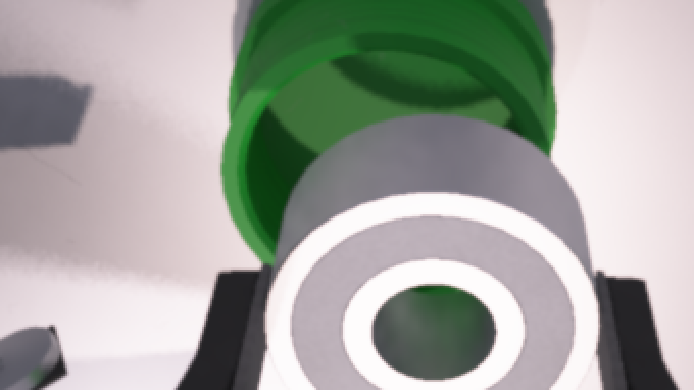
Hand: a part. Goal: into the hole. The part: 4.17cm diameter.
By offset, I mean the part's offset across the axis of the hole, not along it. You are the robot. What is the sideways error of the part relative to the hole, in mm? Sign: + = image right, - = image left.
+7.1 mm
